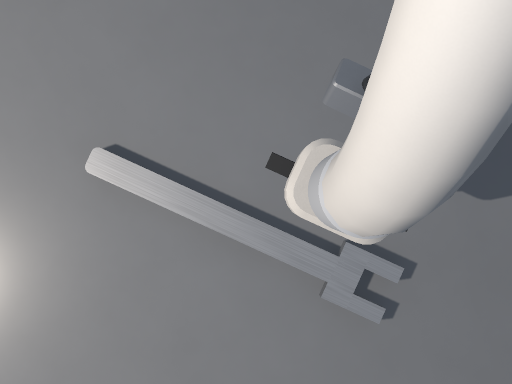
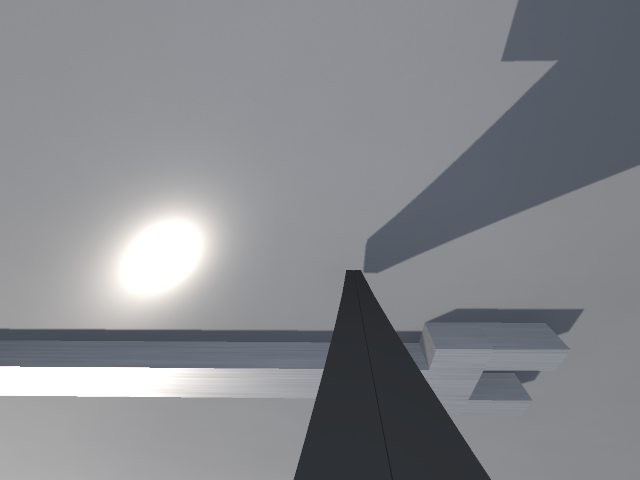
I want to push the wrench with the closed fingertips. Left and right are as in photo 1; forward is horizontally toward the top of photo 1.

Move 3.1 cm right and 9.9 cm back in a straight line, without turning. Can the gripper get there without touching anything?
No
